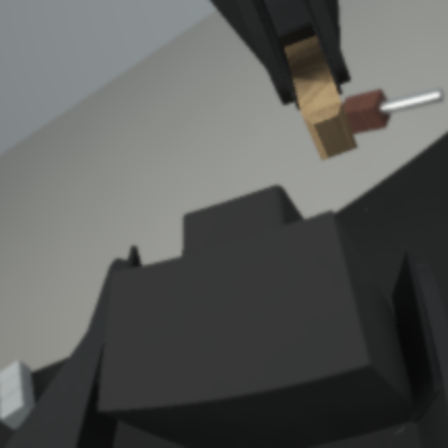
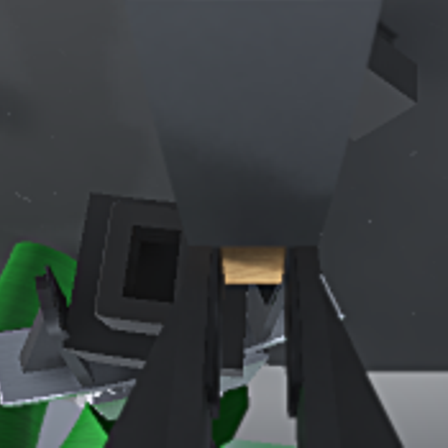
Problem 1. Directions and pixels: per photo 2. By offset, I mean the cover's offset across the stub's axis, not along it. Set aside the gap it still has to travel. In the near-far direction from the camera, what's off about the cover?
It's too far from the camera.
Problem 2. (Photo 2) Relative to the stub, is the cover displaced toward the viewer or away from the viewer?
Away from the viewer
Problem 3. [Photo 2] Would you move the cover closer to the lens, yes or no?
Yes
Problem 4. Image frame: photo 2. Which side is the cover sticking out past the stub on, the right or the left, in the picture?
left
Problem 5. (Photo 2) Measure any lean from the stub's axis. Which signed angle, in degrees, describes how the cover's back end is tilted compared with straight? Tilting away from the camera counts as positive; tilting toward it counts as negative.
+2°
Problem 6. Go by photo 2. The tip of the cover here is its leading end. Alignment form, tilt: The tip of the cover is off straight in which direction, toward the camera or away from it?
The tip is off straight by 2° toward the camera.
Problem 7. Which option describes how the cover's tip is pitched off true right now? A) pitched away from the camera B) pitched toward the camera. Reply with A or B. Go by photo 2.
B
